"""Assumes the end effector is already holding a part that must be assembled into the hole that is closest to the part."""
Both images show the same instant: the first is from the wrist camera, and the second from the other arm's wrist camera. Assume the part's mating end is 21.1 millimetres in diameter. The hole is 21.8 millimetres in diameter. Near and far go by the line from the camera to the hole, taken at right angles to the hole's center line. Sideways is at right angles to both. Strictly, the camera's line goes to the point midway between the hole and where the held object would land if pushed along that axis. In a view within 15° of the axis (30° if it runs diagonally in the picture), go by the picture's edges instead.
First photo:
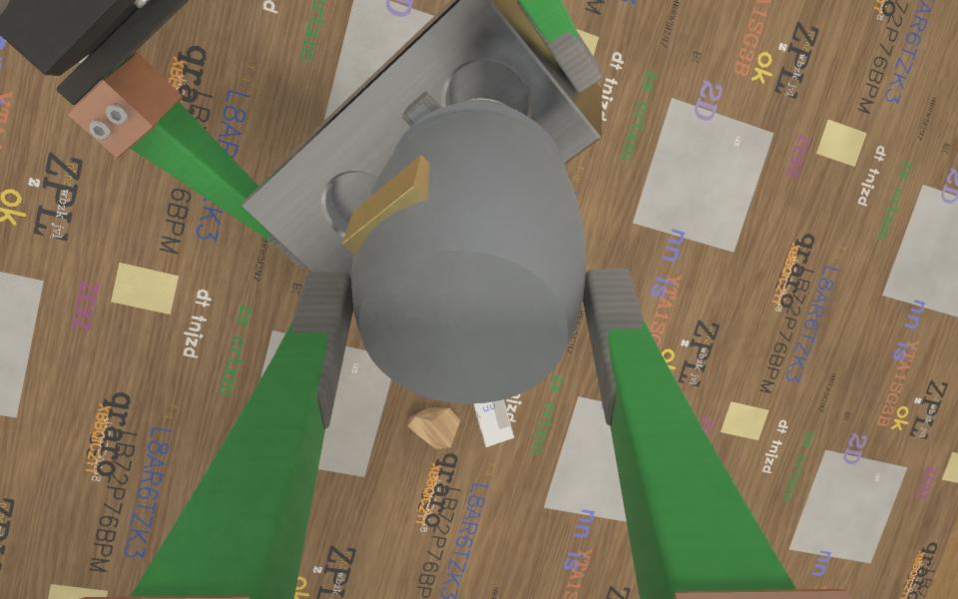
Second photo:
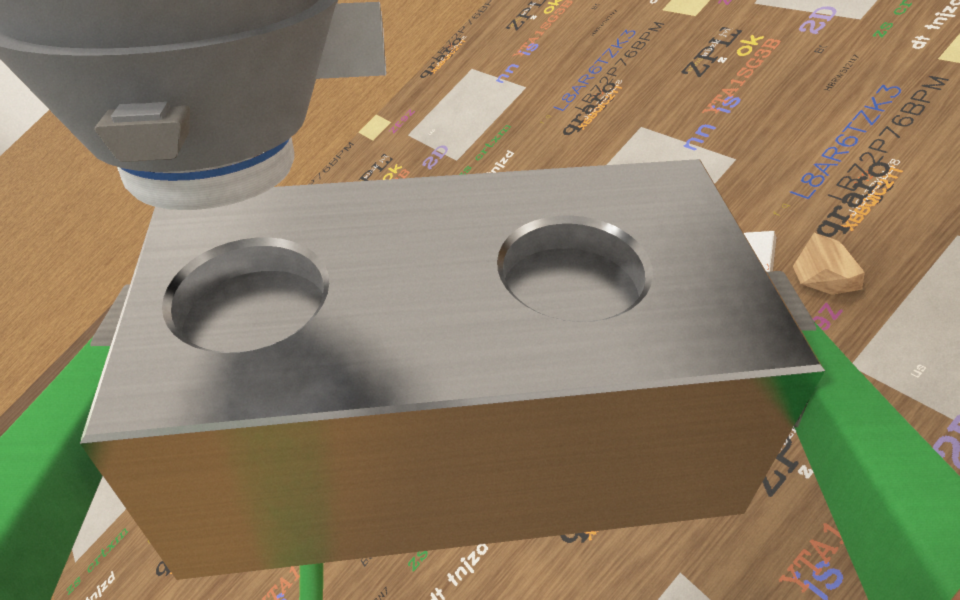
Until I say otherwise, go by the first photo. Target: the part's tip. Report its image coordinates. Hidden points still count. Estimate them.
(482, 138)
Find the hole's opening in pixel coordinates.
(486, 104)
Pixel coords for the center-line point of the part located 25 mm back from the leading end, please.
(476, 195)
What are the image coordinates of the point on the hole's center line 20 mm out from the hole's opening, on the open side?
(474, 132)
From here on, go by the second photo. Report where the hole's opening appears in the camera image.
(247, 290)
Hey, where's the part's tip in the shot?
(212, 170)
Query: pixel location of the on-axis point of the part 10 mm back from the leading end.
(193, 96)
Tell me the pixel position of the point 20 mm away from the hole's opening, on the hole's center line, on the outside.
(211, 178)
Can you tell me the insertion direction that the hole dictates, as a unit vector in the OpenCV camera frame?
[-0.01, 0.71, 0.71]
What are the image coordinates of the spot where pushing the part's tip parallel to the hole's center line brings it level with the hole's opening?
(246, 279)
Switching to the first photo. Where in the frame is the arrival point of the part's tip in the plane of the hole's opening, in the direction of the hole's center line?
(493, 110)
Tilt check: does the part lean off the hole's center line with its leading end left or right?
Left
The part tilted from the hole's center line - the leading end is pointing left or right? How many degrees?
8° left
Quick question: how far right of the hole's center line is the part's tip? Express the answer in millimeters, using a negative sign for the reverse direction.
2.2
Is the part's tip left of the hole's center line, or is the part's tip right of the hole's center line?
Right
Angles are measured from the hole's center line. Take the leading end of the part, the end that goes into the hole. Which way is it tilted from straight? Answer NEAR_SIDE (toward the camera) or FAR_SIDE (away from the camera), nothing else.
NEAR_SIDE
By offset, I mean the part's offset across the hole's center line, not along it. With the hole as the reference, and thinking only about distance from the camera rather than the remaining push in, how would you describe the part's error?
Further from the camera than the target
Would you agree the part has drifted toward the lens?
No
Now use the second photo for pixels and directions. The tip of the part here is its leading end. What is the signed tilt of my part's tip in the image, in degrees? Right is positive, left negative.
-3°
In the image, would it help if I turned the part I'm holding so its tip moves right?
Yes
